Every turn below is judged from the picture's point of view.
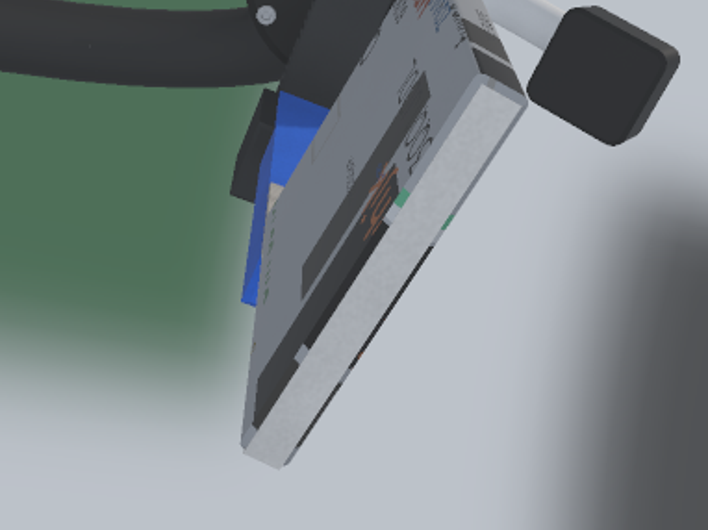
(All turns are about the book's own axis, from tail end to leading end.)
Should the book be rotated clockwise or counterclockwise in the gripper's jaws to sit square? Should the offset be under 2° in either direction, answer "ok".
counterclockwise
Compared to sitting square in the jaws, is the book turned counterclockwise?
no
